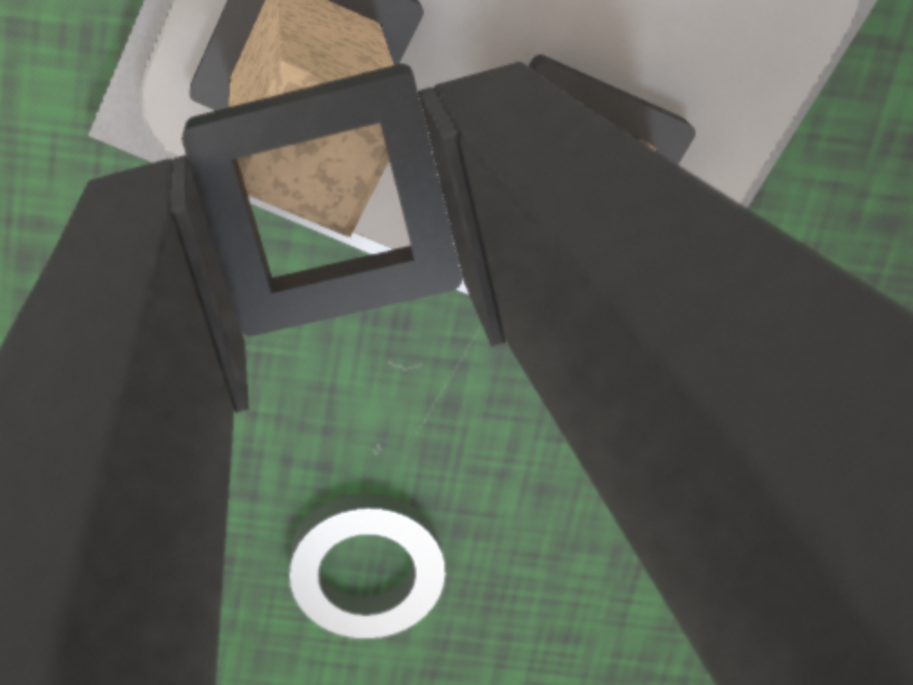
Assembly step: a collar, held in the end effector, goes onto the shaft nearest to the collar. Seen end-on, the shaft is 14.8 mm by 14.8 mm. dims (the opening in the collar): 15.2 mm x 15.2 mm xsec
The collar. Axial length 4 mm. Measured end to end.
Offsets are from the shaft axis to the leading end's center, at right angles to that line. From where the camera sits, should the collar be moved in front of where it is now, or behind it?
in front
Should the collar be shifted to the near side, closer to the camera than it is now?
Yes
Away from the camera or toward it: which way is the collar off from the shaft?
away
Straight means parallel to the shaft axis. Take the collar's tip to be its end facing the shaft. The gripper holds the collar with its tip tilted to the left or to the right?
The tip is tilted to the right.
